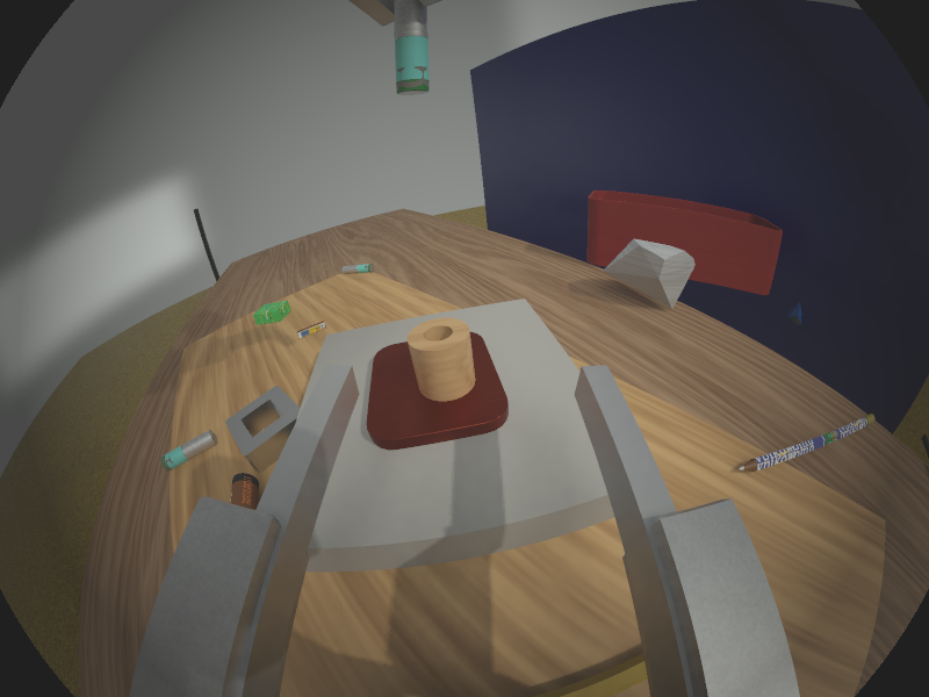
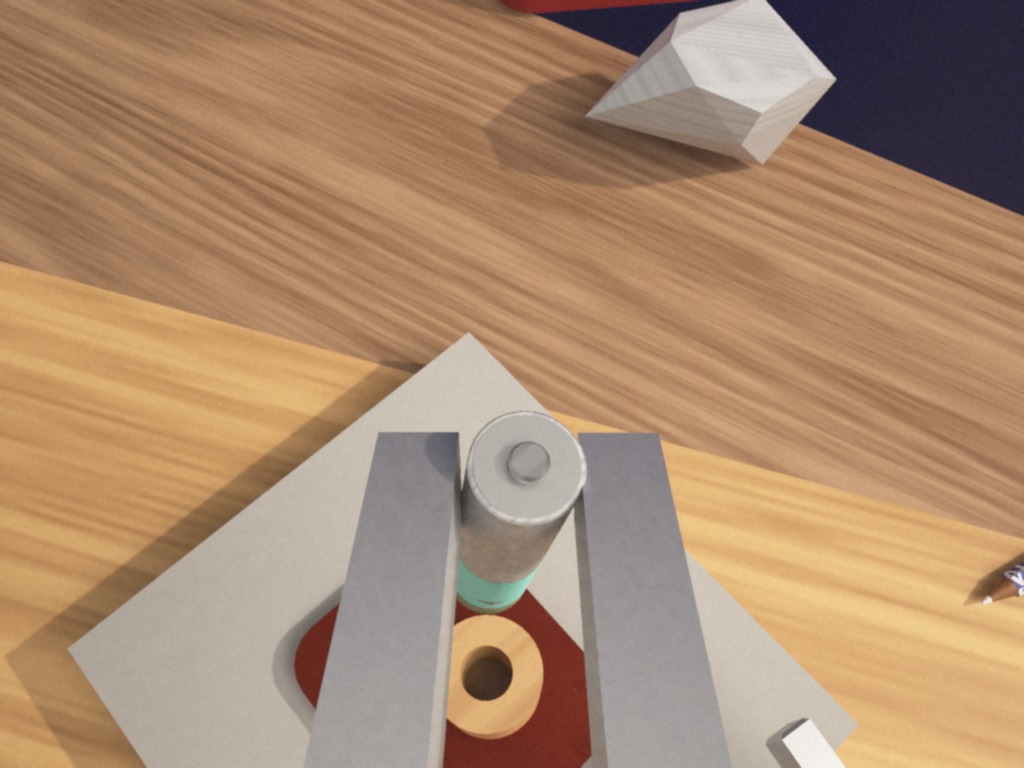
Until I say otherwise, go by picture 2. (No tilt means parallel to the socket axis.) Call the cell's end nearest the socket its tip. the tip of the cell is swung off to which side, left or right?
left

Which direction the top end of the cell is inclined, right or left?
It is inclined to the right.

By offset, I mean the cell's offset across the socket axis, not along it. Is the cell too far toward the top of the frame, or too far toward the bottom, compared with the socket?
Too far toward the top

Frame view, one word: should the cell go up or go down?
down

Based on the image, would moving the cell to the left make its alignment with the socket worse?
No

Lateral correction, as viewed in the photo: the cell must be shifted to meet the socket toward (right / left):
Left

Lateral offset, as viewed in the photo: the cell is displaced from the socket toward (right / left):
Right
